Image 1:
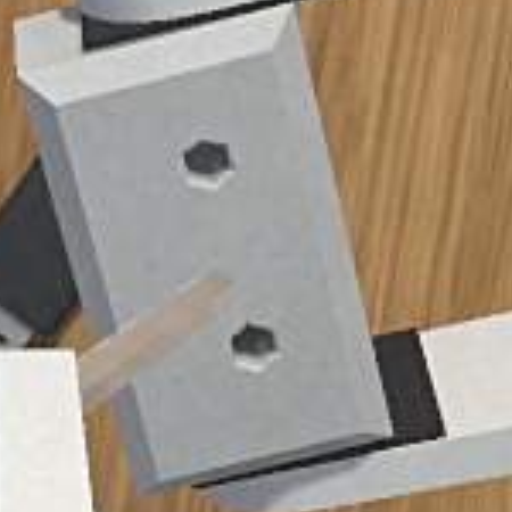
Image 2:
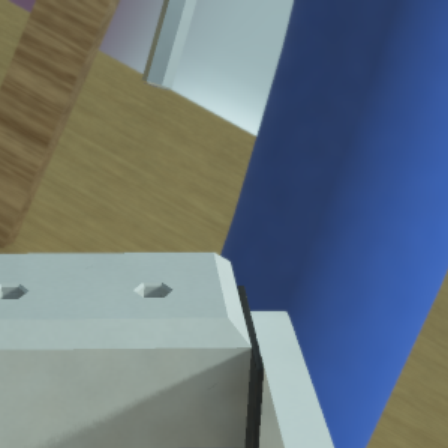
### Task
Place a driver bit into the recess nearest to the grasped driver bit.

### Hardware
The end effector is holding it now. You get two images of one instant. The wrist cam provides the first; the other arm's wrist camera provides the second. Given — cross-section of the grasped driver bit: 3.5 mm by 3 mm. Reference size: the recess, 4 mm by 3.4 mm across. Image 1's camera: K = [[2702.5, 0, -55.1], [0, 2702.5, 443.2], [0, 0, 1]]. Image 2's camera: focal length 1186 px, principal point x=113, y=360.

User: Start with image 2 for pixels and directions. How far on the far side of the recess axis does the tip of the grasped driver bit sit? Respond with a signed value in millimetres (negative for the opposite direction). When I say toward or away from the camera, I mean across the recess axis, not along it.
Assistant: 1.4
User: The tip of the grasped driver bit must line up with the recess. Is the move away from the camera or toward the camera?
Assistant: toward
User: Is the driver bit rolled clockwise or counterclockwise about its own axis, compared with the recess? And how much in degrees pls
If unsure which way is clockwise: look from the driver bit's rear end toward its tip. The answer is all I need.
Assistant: clockwise, 15°
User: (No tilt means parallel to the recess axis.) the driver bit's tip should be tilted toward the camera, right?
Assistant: no
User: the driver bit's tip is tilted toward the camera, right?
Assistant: yes
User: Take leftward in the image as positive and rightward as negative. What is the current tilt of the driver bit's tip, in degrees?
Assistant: 15°
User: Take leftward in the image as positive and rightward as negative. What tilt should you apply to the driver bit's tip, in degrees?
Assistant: -15°
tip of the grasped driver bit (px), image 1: x=215, y=291
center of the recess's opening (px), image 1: x=207, y=164
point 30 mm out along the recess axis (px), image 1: x=241, y=321
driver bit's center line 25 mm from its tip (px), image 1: x=101, y=371
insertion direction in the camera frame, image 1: [0.01, -0.46, 0.89]
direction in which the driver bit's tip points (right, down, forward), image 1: [0.38, -0.26, 0.89]
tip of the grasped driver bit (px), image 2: x=156, y=86
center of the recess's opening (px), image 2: x=153, y=290
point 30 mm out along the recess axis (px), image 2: x=158, y=33
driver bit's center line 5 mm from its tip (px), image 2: x=168, y=40
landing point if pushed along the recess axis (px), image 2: x=152, y=284
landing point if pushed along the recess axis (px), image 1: x=190, y=169
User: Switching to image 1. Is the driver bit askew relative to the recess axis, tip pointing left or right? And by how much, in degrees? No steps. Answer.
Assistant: right, 19°
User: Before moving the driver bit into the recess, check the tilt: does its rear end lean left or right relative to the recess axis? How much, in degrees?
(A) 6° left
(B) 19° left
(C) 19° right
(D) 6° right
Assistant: B
